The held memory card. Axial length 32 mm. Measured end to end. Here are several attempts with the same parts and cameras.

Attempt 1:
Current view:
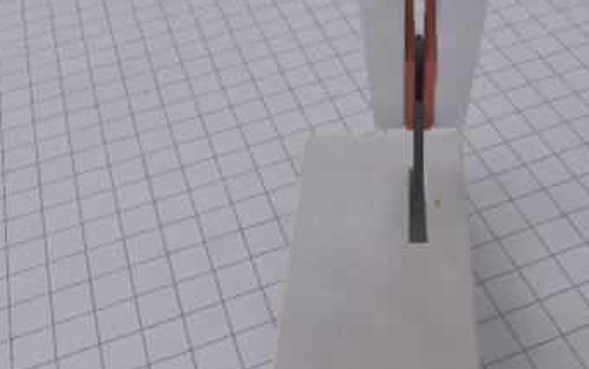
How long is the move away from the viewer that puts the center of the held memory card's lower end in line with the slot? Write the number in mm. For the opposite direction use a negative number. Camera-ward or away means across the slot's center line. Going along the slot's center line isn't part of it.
0
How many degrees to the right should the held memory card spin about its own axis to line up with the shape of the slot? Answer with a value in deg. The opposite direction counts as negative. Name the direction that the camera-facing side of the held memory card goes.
0.0
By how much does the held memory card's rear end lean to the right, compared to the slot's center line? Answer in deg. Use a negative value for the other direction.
0.0
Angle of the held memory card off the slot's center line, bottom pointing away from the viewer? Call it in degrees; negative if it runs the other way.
0.0
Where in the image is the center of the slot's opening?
(417, 202)
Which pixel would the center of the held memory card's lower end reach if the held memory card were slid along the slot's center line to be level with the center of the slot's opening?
(417, 202)
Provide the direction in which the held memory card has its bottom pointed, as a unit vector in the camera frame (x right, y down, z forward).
[0.07, 0.71, 0.70]

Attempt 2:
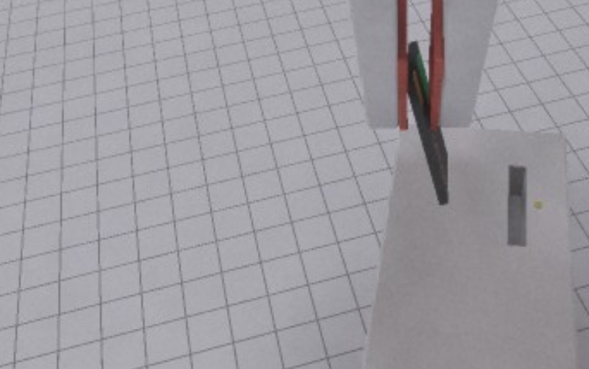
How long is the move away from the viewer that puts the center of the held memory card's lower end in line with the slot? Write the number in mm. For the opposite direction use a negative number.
5
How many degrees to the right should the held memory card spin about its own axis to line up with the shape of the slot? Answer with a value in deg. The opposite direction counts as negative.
-6.3
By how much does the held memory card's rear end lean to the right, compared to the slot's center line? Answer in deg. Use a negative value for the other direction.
-16.7
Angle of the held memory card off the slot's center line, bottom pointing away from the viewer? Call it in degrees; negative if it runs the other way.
-16.7
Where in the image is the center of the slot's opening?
(517, 203)
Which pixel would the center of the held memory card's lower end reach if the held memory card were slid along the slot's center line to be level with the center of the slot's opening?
(442, 211)
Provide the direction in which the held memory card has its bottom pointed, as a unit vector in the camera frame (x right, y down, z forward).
[0.29, 0.85, 0.43]

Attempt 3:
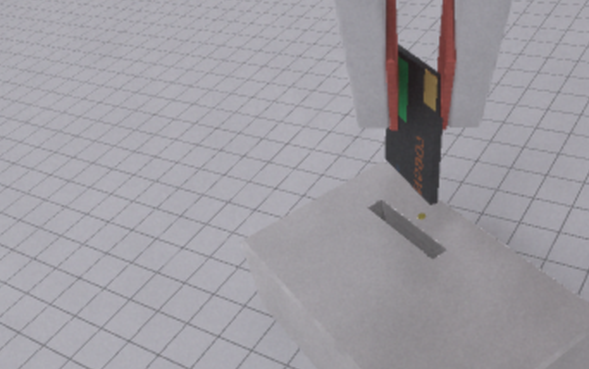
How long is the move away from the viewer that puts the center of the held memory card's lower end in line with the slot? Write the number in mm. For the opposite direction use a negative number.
-6
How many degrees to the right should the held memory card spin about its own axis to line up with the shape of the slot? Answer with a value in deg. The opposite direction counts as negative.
10.4
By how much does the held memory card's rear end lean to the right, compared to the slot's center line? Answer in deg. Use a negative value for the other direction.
10.0
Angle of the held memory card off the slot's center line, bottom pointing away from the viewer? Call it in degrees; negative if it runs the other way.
-6.2
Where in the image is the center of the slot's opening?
(405, 227)
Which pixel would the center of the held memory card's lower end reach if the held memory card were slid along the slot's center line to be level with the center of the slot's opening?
(414, 208)
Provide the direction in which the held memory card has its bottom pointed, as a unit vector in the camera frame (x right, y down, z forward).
[0.01, 0.88, 0.48]

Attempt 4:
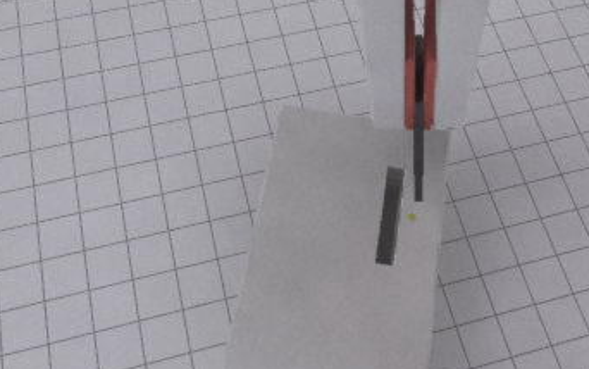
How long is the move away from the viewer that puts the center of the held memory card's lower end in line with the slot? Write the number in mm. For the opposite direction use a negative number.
-13
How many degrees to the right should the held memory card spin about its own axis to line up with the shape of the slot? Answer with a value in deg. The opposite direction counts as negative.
-5.4
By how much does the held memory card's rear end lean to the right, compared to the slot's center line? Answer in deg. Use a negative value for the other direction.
-11.4
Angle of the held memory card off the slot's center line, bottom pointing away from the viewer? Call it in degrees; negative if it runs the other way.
-15.3
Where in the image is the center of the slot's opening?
(390, 214)
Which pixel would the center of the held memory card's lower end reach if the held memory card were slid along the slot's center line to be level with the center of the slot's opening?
(415, 173)
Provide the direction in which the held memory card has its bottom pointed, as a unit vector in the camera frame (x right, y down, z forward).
[0.07, 0.71, 0.70]

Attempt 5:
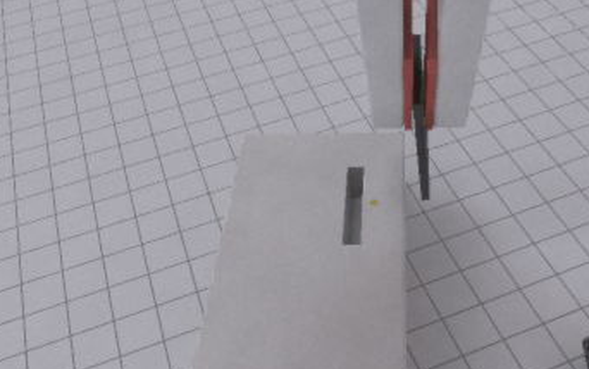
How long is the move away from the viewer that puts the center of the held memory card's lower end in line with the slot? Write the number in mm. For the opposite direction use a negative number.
-5
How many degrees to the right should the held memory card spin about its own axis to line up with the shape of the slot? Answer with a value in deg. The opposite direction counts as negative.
0.3
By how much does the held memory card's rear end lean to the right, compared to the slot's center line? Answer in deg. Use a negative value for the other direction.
-4.0
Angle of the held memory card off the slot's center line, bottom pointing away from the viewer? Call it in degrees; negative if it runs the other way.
1.7
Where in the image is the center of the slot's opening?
(353, 203)
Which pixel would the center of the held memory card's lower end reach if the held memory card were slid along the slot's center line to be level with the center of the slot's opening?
(424, 185)
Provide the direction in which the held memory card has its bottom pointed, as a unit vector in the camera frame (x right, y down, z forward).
[0.14, 0.68, 0.72]

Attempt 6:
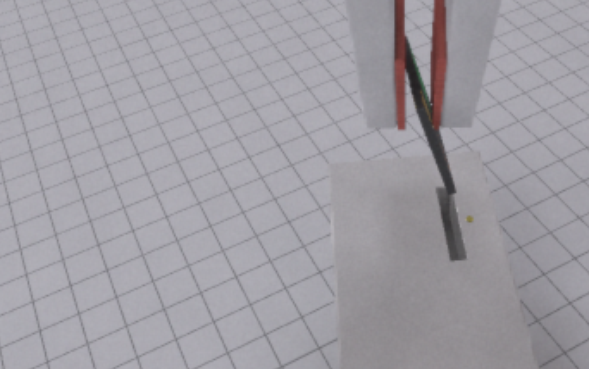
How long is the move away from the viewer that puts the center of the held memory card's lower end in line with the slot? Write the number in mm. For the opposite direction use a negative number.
0
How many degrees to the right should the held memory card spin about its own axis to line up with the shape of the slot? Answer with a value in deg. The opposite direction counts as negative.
-2.1
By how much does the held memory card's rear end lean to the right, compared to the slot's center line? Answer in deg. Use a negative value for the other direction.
-14.0
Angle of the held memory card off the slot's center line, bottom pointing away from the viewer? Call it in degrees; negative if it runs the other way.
7.3
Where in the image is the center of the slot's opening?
(450, 221)
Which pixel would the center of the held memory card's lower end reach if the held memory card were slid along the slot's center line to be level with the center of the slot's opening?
(440, 219)
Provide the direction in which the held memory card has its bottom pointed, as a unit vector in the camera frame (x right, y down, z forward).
[0.32, 0.61, 0.73]

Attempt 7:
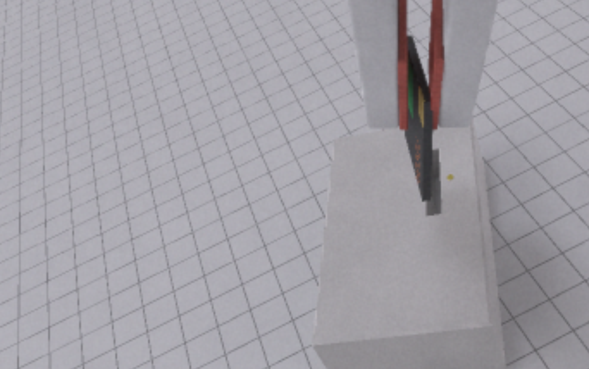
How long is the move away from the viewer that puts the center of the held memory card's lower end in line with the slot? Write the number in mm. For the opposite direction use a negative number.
19
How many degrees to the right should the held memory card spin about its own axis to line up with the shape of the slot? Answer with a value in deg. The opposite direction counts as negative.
-10.3
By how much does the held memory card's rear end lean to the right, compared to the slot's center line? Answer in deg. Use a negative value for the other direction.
12.9
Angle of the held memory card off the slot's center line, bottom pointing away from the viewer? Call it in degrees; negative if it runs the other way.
3.5
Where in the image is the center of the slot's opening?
(432, 180)
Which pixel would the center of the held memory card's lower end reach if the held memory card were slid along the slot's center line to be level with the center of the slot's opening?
(438, 230)
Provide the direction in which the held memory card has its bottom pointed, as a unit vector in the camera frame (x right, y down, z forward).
[0.07, 0.71, 0.70]

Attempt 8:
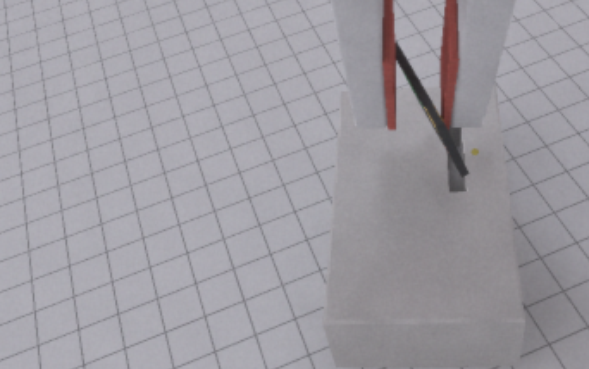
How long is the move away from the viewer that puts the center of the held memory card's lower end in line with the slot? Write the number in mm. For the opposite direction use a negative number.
5
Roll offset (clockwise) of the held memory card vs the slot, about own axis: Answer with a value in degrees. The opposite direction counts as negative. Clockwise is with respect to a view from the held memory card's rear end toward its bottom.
-22.9
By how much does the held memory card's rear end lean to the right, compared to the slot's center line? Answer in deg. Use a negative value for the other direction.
-10.7
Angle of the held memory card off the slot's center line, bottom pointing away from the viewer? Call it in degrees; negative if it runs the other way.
18.0
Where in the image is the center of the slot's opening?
(455, 153)
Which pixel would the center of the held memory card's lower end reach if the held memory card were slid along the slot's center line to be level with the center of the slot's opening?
(445, 166)
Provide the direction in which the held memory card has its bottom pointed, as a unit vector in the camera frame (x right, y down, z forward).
[0.32, 0.37, 0.87]
